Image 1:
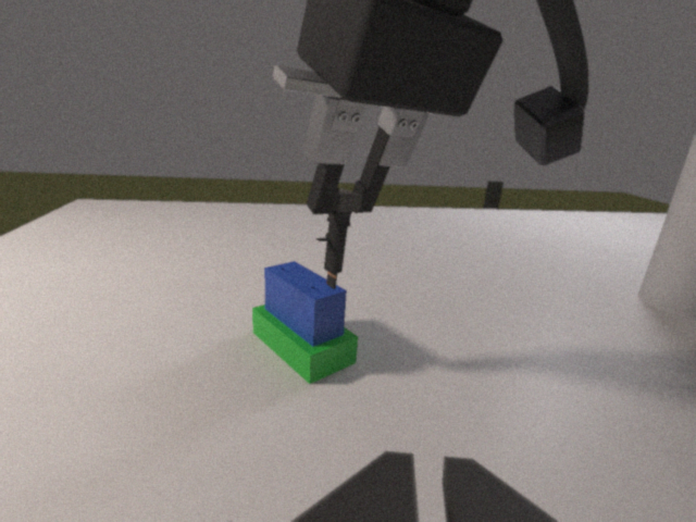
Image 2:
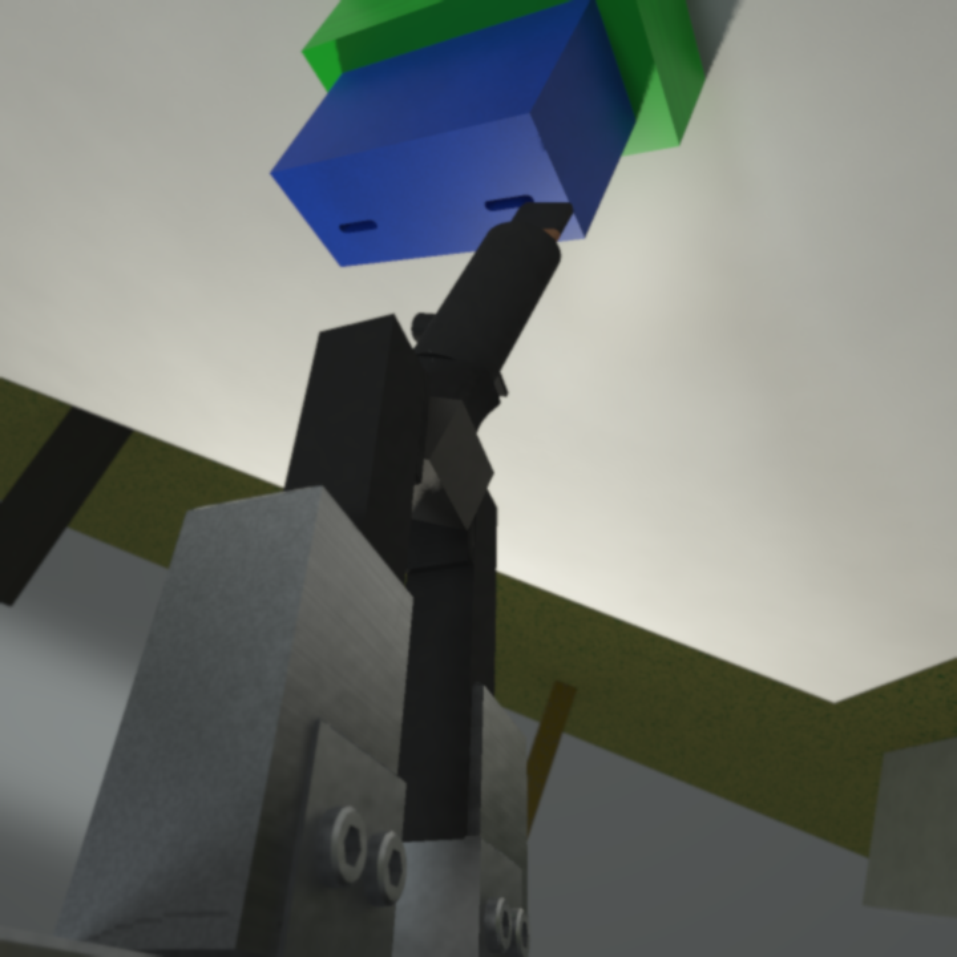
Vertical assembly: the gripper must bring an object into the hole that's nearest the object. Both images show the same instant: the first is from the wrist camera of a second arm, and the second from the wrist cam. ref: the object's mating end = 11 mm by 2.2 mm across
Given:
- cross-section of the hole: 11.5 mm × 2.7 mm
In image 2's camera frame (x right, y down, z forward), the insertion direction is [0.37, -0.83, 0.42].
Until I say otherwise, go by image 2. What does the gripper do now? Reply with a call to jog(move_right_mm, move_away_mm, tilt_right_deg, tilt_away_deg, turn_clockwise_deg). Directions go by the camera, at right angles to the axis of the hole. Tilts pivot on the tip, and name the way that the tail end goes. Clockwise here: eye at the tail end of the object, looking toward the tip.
jog(-6.9, 10.8, 4, 3, -8)
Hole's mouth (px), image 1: x=316, y=289
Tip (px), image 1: x=330, y=286
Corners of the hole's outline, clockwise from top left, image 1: x=310, y=287, x=313, y=286, x=323, y=292, x=319, y=292
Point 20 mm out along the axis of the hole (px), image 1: x=317, y=263
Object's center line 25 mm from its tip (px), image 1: x=335, y=251
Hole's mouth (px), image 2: x=508, y=203
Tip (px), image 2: x=548, y=206
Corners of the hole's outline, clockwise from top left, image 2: x=482, y=201, x=530, y=193, x=536, y=205, x=488, y=212
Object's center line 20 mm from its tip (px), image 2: x=505, y=277
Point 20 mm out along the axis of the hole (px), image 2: x=471, y=275
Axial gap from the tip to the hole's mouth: 7 mm
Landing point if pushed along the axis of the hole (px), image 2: x=559, y=183
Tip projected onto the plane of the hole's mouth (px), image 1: x=330, y=295
